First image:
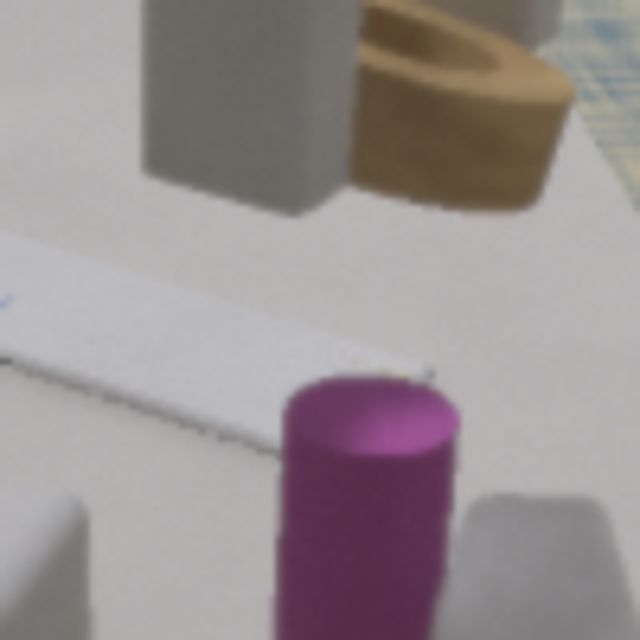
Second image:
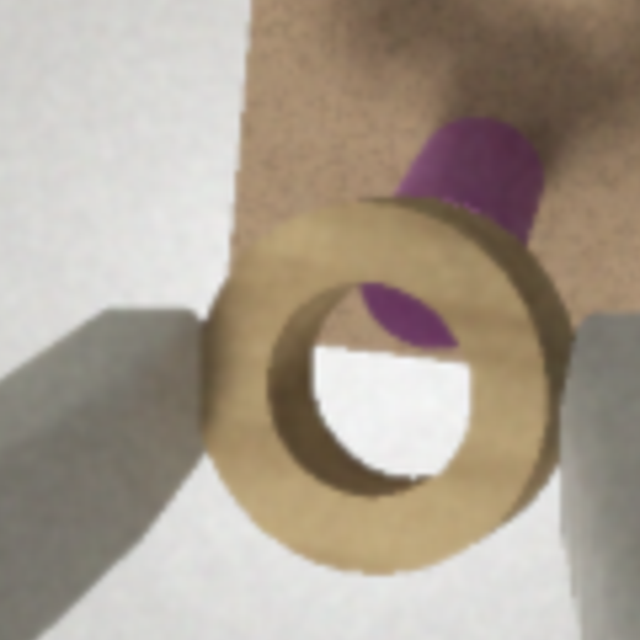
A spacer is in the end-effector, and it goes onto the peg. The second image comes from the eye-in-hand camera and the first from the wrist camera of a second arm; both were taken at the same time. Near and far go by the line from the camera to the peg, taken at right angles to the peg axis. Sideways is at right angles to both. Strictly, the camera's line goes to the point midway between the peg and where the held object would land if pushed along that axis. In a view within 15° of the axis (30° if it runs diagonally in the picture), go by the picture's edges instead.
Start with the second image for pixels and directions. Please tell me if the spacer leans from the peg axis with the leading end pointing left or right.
Right
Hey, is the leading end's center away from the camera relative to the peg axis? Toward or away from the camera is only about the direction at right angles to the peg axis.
Yes
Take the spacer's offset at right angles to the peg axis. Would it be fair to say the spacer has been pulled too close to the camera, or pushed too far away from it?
pushed
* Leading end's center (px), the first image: [360, 143]
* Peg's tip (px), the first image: [372, 413]
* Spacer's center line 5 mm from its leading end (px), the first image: [382, 73]
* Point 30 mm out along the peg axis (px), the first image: [399, 3]
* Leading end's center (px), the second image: [410, 373]
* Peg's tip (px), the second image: [435, 275]
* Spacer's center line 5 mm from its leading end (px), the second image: [383, 383]
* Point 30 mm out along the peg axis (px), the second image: [382, 391]
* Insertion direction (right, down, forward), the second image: [-0.02, -0.21, 0.98]
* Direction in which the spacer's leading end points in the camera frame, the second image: [0.22, -0.06, 0.97]
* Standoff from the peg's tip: 20 mm
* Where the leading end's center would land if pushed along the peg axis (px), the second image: [442, 298]
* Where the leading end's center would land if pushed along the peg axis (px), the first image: [344, 409]
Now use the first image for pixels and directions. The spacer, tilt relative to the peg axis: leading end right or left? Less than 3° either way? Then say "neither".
Left
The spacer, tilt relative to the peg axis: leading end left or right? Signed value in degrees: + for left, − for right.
13
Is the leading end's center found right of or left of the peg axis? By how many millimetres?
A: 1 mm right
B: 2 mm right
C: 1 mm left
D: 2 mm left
D
